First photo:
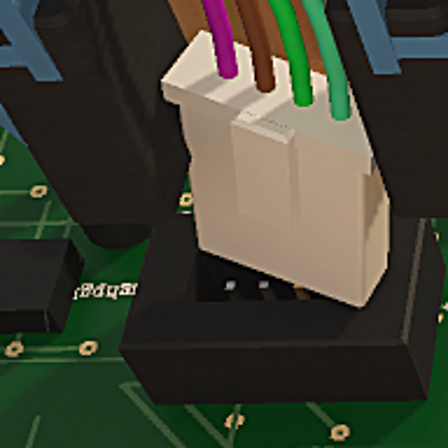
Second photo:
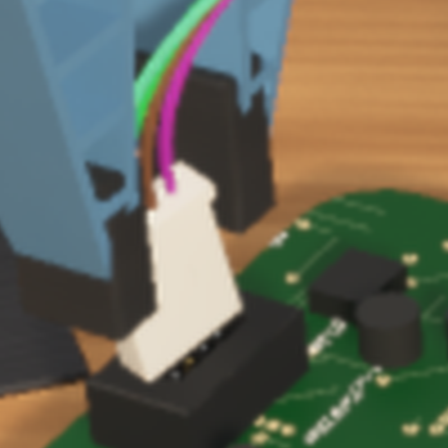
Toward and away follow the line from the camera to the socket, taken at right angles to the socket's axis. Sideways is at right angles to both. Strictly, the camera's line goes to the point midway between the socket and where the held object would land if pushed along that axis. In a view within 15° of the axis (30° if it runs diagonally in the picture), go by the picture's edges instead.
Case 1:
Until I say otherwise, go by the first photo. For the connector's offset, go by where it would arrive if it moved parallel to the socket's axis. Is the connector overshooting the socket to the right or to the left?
right

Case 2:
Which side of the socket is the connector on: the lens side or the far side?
the lens side

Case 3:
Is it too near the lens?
Yes

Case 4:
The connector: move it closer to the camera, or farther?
Farther

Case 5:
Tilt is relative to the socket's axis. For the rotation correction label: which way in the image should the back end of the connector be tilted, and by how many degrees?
Left, 12°

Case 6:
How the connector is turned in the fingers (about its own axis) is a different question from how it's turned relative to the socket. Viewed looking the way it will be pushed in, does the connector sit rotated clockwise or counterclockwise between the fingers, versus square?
clockwise

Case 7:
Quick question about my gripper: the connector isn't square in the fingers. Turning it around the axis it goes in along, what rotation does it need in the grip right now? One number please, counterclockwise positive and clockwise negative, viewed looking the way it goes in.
17°

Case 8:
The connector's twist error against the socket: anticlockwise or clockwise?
The twist error is clockwise.

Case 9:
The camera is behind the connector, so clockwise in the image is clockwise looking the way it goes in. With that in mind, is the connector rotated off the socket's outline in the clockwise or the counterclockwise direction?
It's rotated off in the clockwise direction.
